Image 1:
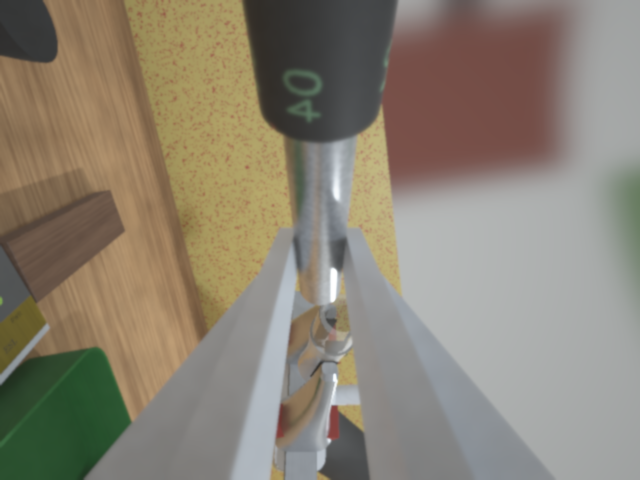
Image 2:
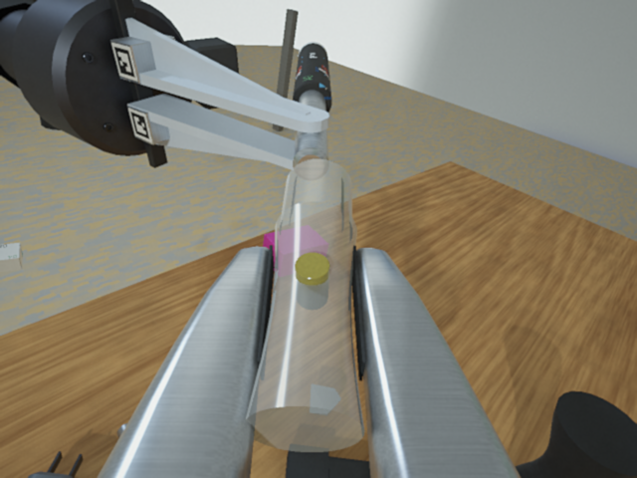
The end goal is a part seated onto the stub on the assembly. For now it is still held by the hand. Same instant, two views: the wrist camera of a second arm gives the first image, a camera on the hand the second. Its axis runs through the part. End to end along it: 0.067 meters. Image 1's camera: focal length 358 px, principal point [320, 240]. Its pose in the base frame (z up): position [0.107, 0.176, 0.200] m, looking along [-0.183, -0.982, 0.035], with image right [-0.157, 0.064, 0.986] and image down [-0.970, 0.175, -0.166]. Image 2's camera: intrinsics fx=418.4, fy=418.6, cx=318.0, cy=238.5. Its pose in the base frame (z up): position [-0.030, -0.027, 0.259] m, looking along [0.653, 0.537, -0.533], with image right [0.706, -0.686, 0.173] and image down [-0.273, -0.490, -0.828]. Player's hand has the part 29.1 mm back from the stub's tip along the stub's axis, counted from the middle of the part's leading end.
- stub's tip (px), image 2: [310, 166]
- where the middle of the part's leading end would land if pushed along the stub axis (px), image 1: [347, 281]
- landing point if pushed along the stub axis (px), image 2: [318, 143]
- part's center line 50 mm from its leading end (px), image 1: [321, 355]
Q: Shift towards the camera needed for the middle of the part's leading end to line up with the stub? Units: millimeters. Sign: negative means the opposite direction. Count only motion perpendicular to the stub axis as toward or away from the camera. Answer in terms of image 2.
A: -8.8
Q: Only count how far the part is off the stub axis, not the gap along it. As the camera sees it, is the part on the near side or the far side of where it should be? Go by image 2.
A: the near side
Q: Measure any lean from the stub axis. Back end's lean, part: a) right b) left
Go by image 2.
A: b
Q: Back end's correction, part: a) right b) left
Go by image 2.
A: a
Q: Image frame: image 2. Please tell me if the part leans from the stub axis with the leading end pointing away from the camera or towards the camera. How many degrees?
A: towards, 9.0°
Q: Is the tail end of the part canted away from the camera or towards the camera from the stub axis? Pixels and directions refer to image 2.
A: away
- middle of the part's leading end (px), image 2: [319, 185]
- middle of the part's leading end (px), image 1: [342, 314]
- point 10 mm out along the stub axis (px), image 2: [310, 180]
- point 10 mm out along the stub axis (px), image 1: [320, 301]
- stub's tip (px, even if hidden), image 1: [320, 288]
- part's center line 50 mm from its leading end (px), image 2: [309, 341]
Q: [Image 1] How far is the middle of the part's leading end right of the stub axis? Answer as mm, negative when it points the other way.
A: +8.5
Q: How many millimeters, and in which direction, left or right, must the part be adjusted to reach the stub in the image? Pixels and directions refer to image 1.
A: 8.5 mm, left
